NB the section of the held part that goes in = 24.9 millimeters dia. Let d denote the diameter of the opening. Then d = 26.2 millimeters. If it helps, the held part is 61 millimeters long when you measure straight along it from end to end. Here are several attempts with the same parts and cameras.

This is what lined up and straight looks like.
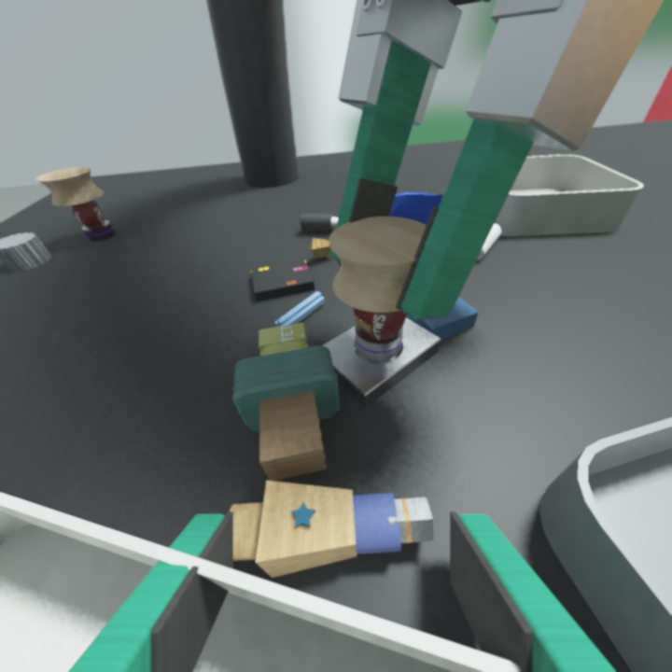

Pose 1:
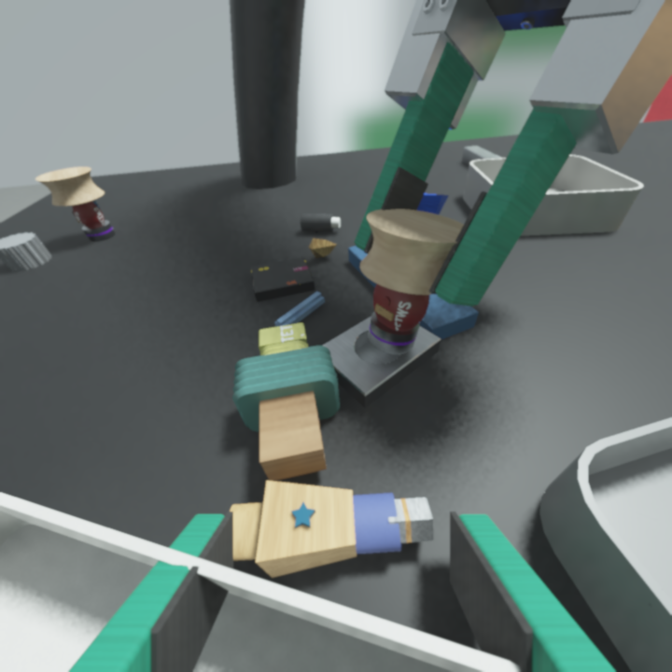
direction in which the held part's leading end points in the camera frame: [-0.10, 0.80, 0.60]
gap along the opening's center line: 3.9 mm

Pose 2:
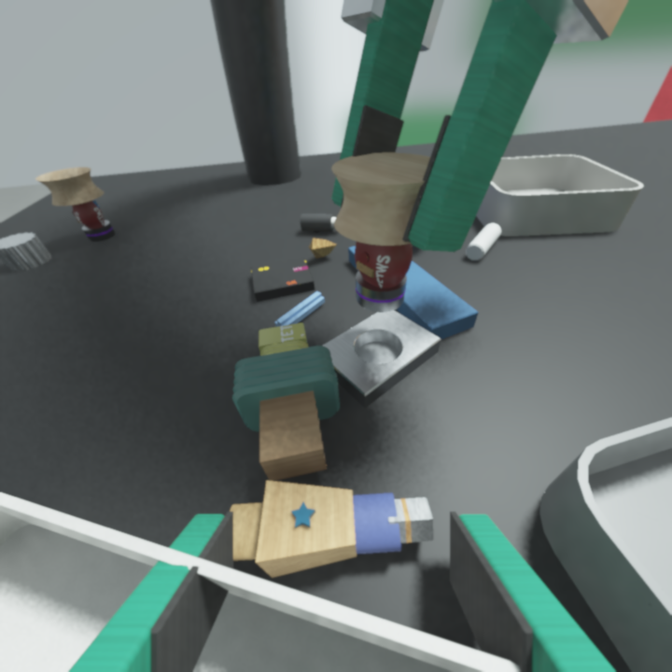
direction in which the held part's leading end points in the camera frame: [0.03, 0.73, 0.68]
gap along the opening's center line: 24.1 mm

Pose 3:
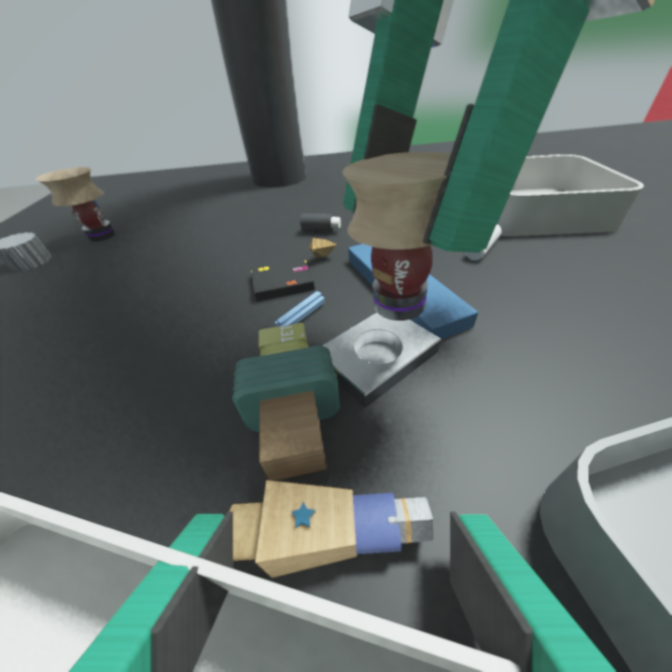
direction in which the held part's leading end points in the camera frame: [0.10, 0.75, 0.65]
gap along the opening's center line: 26.0 mm

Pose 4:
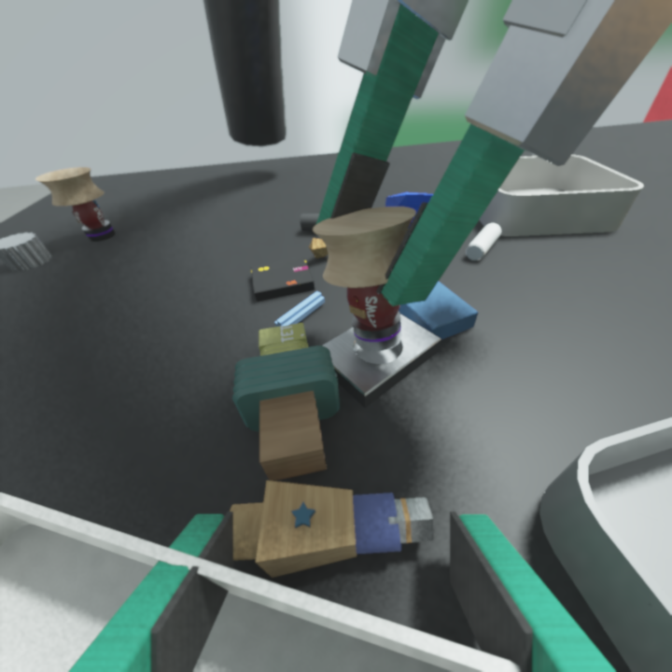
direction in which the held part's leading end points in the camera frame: [0.17, 0.83, 0.53]
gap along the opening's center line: 5.5 mm

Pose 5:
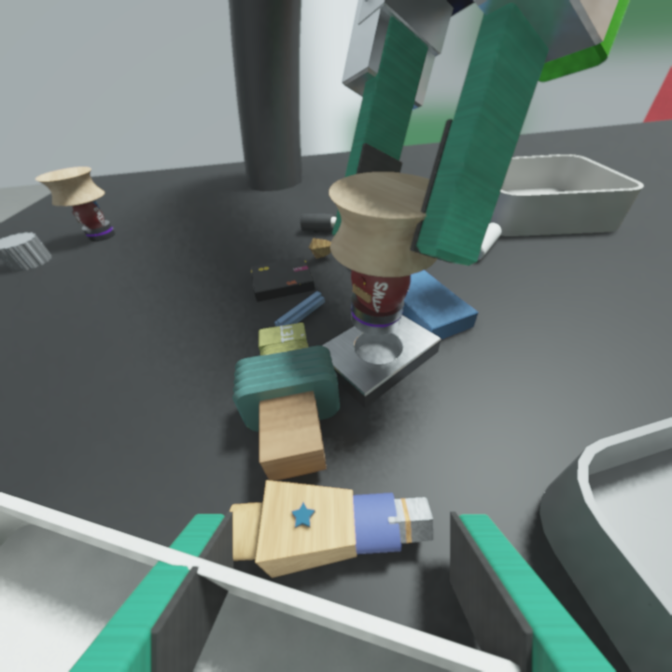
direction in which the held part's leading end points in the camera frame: [-0.01, 0.71, 0.71]
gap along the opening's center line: 19.3 mm
